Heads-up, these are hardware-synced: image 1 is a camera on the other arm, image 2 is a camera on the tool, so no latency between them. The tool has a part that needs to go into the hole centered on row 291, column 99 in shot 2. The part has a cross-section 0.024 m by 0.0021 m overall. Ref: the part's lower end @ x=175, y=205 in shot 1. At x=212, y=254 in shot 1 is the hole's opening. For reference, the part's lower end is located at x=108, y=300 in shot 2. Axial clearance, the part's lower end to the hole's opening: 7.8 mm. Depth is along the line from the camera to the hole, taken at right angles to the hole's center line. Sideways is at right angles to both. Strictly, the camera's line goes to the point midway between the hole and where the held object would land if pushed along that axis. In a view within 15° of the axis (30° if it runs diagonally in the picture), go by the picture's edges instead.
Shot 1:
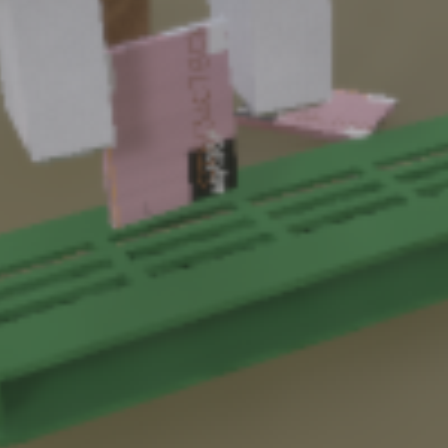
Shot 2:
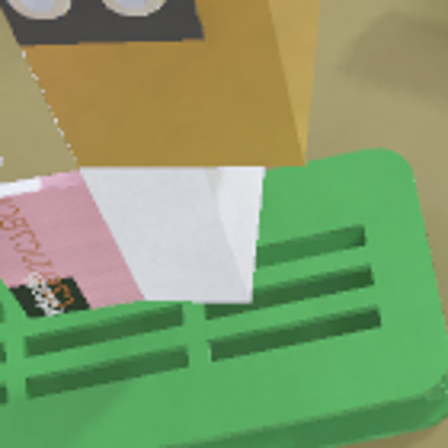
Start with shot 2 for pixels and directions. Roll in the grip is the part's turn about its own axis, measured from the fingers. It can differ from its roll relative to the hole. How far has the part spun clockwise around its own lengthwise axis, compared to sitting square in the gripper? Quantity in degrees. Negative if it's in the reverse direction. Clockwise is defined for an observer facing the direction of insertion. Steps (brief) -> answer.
Across its lower end, its midline runs from x=30, y=313 to x=189, y=286
Square in the fingers, that would run from x=31, y=299 to x=189, y=300
So it's rolled about 11° counterclockwise
=> -11
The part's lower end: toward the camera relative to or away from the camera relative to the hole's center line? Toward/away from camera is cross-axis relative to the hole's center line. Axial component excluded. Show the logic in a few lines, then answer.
Shot 2: lower end at x=108, y=300, hole at x=99, y=291
Shot 1: lower end at x=175, y=205, hole at x=212, y=254
Let g be the gap along the axis, d the offset away from shot 2's camera, and s the offset to the right in shot 2
s ≈ 0.3 mm
In shot 2 it looks -1.8 mm out along the axis: 0.53 g + 0.85 d = -1.8
In shot 1 it looks 8.5 mm out along the axis: 0.87 g - 0.25 d - 0.42 s = 8.5
Solving: g = 7.9 mm, d = -7.0 mm
=> Toward
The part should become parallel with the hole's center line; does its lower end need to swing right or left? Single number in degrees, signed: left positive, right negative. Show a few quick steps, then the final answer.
Lower end at x=108, y=300
30 mm back along its center line: x=47, y=191
If it were straight, that would be at x=33, y=198
The difference has a component of 16.1 px right
At about 8.04 px/mm, that's 16.1 / 8.04 = 2.0 mm
Its tail end leans asin(2.0 / 30) = 4° that way, so its lower end points left
=> -4
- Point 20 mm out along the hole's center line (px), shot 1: x=210, y=149
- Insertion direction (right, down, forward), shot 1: [0.02, 0.82, 0.57]
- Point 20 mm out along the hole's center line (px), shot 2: x=53, y=229
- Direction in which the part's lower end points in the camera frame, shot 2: [0.00, 0.48, 0.88]
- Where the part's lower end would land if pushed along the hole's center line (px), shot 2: x=125, y=322
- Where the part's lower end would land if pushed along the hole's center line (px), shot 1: x=176, y=245
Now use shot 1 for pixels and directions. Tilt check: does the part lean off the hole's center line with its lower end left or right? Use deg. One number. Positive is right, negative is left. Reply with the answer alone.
+3
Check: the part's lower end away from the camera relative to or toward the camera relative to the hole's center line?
Away
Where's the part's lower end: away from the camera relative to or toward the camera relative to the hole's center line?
Away
